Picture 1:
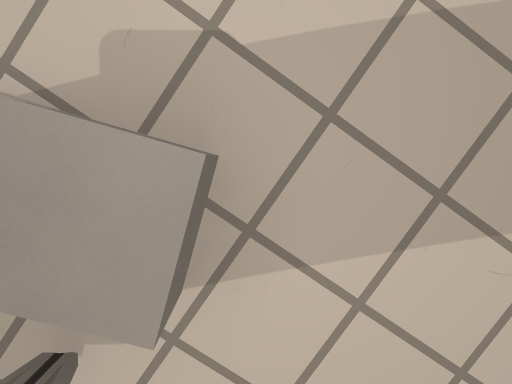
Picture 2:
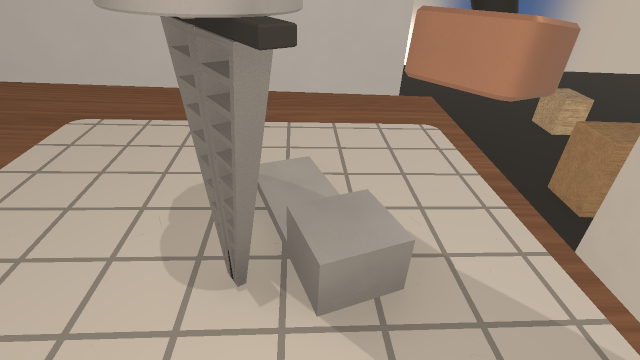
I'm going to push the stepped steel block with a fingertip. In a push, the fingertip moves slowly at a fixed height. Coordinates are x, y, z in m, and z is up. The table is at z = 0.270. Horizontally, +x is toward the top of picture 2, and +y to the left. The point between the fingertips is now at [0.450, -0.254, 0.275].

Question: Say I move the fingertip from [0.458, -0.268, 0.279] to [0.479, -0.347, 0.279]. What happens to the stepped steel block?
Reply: It slides, and turns counterclockwise by about 45° (seen from above).
